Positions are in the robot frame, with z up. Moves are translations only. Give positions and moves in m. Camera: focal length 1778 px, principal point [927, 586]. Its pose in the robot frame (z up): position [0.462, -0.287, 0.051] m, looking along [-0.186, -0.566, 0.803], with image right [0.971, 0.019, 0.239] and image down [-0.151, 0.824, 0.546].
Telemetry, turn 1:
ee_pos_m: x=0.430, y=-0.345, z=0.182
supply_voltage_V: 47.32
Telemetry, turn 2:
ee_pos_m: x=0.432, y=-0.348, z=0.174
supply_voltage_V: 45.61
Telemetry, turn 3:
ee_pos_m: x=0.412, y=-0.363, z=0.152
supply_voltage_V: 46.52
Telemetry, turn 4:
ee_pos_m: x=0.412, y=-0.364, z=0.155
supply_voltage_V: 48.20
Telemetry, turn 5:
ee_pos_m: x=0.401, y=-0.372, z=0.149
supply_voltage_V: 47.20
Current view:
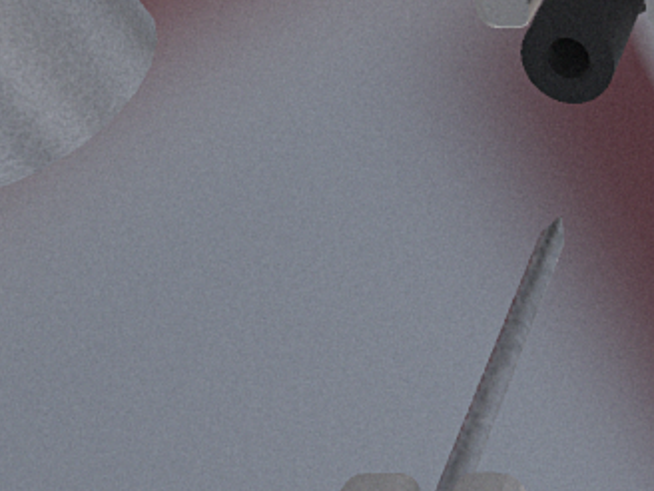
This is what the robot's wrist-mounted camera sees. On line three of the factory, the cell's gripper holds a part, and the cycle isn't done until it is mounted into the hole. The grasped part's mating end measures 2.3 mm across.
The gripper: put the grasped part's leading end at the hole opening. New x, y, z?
x=0.404, y=-0.385, z=0.142
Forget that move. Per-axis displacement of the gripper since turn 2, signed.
x=-0.031, y=-0.024, z=-0.025
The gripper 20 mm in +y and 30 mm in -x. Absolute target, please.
x=0.371, y=-0.352, z=0.149
